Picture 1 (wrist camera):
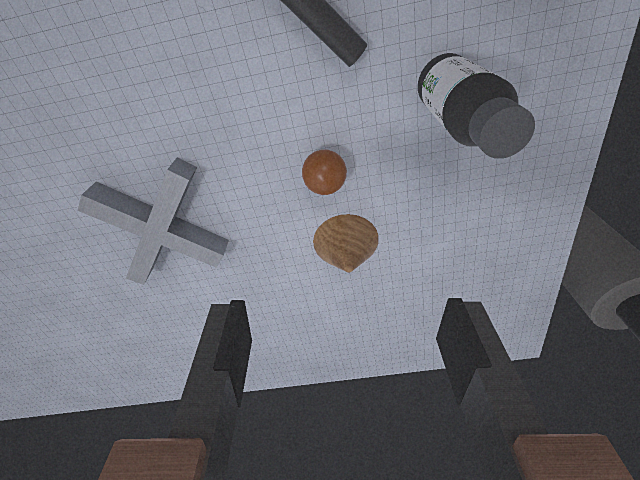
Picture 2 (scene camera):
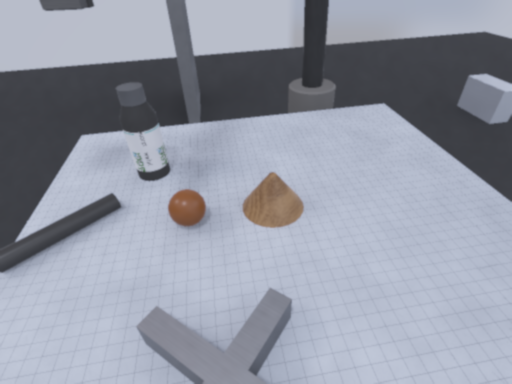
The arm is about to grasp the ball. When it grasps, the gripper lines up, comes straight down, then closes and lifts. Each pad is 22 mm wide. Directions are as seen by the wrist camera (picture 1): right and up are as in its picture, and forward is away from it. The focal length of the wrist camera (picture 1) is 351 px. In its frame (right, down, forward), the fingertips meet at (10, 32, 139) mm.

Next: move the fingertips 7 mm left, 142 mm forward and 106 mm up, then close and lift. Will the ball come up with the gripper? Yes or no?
No
